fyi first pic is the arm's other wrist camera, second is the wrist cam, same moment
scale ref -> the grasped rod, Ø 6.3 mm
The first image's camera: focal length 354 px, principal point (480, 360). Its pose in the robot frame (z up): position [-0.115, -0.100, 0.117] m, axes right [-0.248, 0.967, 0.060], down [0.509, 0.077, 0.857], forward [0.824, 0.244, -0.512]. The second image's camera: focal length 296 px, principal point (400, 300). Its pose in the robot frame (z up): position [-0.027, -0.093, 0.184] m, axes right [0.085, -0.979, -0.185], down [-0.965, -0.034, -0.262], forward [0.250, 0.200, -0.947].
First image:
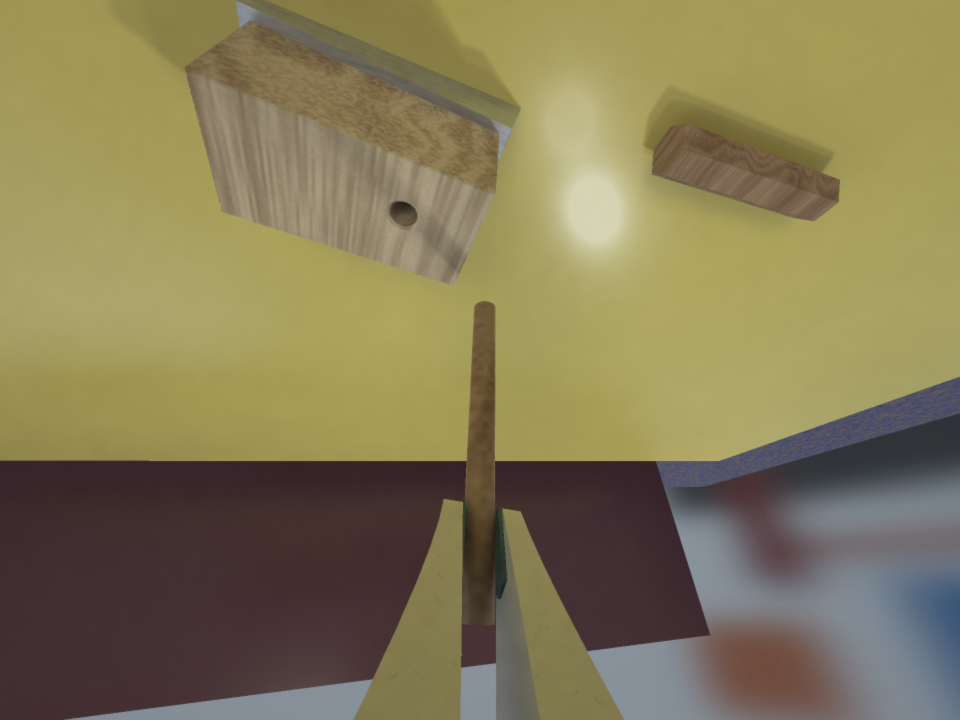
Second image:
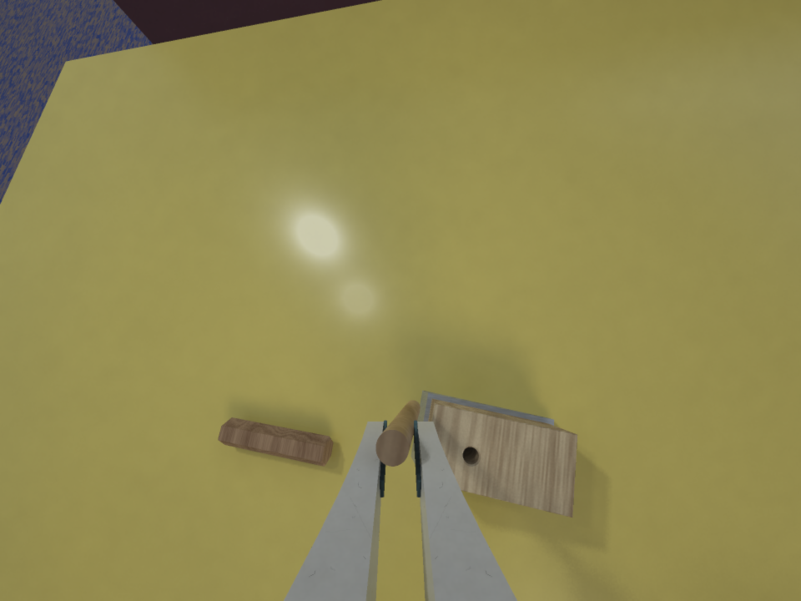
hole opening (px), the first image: (403, 215)
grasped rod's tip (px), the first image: (484, 308)
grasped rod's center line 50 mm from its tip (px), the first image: (480, 487)
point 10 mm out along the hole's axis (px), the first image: (395, 242)
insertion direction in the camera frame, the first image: [0.06, -0.83, 0.55]
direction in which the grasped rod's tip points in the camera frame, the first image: [0.03, -0.84, 0.54]
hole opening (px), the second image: (471, 456)
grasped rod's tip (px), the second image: (413, 407)
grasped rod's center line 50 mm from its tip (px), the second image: (402, 427)
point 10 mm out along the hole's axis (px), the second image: (475, 462)
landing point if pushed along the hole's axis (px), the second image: (413, 406)
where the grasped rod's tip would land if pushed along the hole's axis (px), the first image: (486, 289)
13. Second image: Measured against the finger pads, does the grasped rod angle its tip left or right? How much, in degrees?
right, 5°
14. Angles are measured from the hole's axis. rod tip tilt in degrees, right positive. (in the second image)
2
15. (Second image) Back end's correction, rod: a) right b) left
a
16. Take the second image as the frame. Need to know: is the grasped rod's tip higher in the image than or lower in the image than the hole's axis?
higher
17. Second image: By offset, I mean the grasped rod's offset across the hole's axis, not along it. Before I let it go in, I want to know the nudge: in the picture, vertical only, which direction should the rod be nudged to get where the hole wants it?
Down
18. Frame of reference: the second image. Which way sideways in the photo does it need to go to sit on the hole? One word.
right
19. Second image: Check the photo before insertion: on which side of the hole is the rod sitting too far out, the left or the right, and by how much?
The left, 25 mm
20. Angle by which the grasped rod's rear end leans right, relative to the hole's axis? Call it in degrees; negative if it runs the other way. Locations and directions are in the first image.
2
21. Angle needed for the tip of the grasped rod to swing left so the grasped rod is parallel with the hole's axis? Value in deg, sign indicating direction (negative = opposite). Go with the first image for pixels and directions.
-2
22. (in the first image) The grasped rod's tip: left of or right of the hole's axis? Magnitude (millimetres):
right, 25 mm
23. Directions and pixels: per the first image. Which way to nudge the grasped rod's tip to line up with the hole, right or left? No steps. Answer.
left
